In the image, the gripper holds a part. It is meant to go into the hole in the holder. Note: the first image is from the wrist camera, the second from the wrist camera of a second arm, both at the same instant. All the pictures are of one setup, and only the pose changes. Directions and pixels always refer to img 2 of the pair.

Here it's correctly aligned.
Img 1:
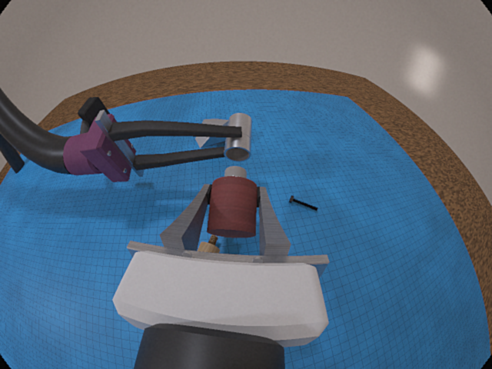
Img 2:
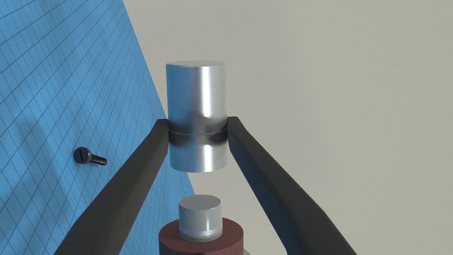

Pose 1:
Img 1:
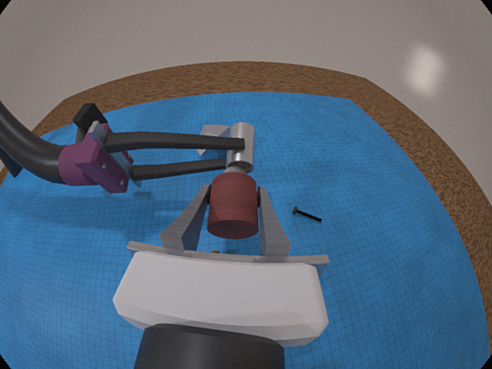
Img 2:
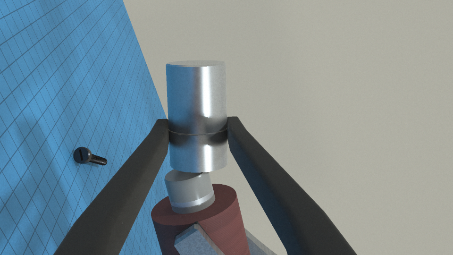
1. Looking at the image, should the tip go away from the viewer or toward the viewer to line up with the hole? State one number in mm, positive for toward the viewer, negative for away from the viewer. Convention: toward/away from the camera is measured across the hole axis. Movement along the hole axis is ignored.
-4
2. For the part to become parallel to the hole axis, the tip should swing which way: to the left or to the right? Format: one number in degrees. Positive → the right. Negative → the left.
12
